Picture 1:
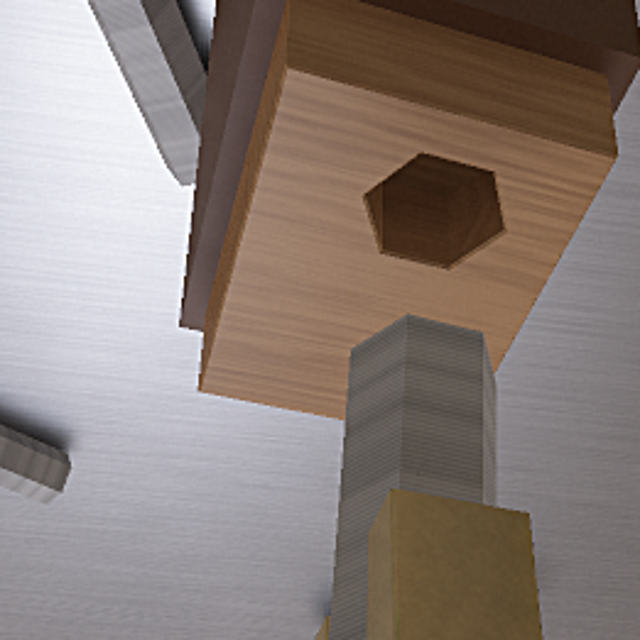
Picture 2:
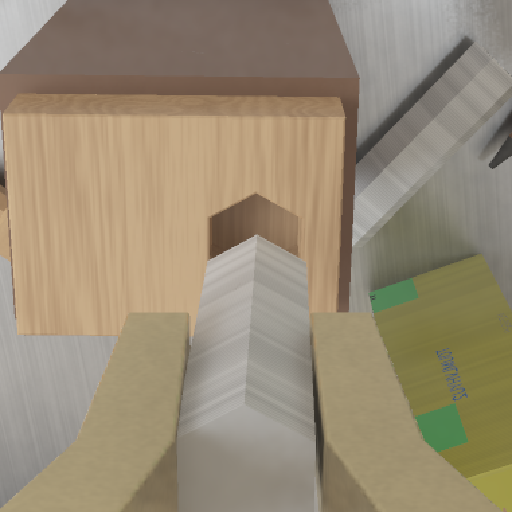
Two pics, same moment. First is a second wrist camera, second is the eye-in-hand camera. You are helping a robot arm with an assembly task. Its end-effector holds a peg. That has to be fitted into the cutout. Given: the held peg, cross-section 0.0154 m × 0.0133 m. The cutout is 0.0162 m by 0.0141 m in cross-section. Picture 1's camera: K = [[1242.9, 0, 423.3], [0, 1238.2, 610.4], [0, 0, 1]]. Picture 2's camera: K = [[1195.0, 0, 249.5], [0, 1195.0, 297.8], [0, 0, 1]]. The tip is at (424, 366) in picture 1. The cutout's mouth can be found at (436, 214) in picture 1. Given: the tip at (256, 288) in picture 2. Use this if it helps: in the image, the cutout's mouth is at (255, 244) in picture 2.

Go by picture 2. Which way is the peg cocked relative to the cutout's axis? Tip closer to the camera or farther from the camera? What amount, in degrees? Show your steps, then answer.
Tip at (256, 288)
50 mm back along its center line: (245, 463)
If it were straight, that would be at (259, 480)
The difference has a component of 17.3 px closer to the camera
At about 9.0 px/mm, that's 17.3 / 9.0 = 1.9 mm
Its back end leans asin(1.9 / 50) = 2° that way, so its tip points farther from the camera
Answer: 2° farther

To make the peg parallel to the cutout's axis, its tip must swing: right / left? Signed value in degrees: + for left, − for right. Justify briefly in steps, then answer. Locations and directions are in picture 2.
Tip at (256, 288)
50 mm back along its center line: (245, 463)
If it were straight, that would be at (259, 480)
The difference has a component of 14.2 px left
At about 10.35 px/mm, that's 14.2 / 10.35 = 1.4 mm
Its back end leans asin(1.4 / 50) = 2° that way, so its tip points right
Answer: 2

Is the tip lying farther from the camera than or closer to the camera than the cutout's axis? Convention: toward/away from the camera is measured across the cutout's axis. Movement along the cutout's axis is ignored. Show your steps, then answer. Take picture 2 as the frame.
Picture 2: tip at (256, 288), cutout at (255, 244)
Picture 1: tip at (424, 366), cutout at (436, 214)
Let g be the gap along the axis, d the offset away from picture 2's camera, and s the offset to the right in picture 2
s ≈ 0.1 mm
In picture 2 it looks 6.0 mm out along the axis: 0.34 g + 0.94 d = 6.0
In picture 1 it looks 14.6 mm out along the axis: 0.66 g + 0.24 d - 0.71 s = 14.6
Solving: g = 22.9 mm, d = -1.9 mm
Answer: Closer

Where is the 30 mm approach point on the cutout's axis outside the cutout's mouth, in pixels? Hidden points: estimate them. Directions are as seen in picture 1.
(442, 426)

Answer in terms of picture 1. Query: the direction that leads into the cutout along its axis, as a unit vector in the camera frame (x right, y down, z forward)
[-0.02, -0.86, 0.51]

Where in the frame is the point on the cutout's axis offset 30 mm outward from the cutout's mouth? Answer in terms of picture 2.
(256, 321)

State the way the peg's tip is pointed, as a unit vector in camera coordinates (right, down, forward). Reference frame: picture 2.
[0.03, -0.34, 0.94]

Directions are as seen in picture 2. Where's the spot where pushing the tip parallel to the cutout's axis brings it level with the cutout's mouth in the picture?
(256, 233)

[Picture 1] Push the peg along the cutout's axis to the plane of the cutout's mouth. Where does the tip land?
(421, 209)

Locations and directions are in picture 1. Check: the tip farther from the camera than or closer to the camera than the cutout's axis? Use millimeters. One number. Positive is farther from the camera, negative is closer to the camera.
-0.7

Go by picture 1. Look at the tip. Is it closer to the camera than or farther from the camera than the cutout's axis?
Closer
